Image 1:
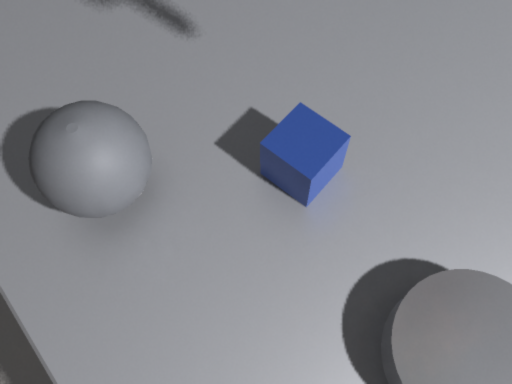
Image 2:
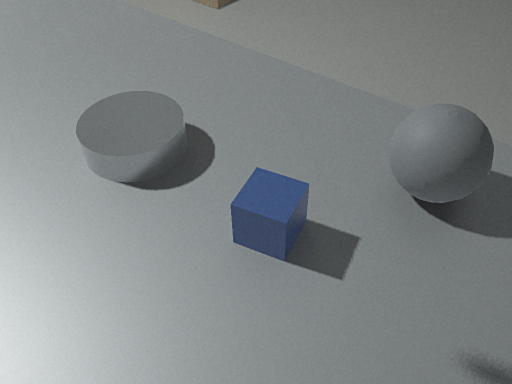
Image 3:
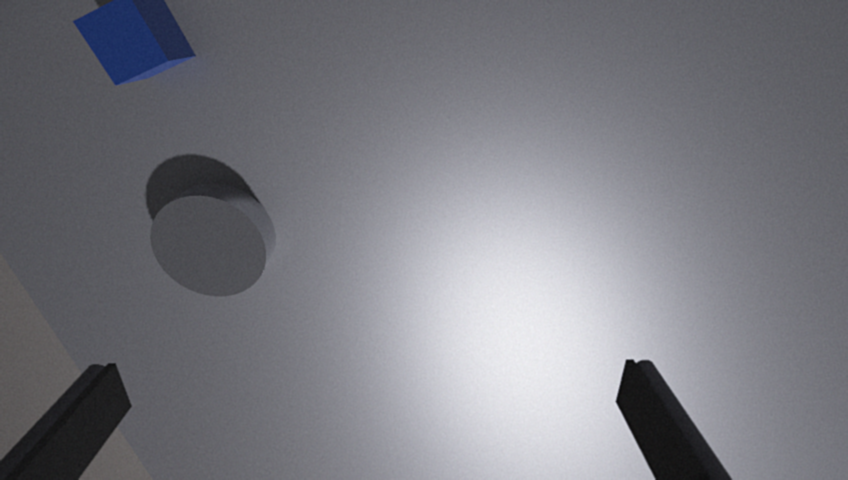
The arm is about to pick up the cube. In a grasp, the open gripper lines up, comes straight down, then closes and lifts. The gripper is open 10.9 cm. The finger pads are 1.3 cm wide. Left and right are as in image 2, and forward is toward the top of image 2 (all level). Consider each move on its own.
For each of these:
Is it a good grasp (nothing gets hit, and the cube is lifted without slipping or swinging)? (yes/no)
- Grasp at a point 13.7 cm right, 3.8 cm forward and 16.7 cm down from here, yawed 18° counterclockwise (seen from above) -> yes
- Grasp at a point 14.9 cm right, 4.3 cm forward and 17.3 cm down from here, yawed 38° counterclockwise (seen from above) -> yes
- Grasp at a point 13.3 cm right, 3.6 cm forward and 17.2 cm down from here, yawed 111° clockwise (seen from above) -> yes
